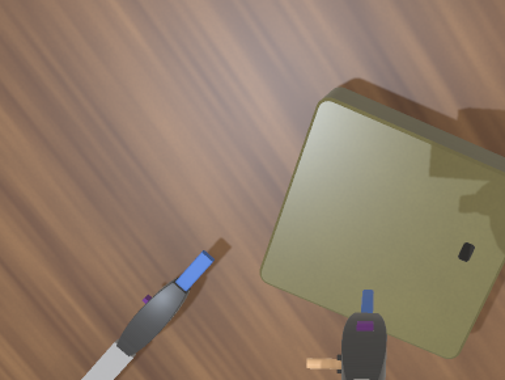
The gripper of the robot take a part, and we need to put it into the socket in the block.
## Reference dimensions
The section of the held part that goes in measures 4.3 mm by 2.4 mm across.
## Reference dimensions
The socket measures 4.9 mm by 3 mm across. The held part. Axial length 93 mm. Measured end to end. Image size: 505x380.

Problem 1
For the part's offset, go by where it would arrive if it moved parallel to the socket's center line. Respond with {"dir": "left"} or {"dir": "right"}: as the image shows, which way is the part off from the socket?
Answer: {"dir": "left"}
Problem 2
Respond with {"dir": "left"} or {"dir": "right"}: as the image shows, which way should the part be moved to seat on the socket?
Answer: {"dir": "right"}
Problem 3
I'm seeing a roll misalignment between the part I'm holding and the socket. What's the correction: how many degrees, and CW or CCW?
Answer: 20° CW
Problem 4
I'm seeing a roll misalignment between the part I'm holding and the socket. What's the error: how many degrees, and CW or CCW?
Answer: 20° CCW
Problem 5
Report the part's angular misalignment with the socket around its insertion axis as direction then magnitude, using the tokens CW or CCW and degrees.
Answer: CCW 20
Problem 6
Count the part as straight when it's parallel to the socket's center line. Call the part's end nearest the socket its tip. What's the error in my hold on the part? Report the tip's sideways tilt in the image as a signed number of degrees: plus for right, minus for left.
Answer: -7°
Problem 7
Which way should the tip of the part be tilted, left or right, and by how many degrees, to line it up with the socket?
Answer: Right, 7 degrees
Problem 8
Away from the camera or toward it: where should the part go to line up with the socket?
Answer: Away from it
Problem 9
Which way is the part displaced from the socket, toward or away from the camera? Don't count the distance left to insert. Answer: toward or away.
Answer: toward
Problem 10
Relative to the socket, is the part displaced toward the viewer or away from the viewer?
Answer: Toward the viewer
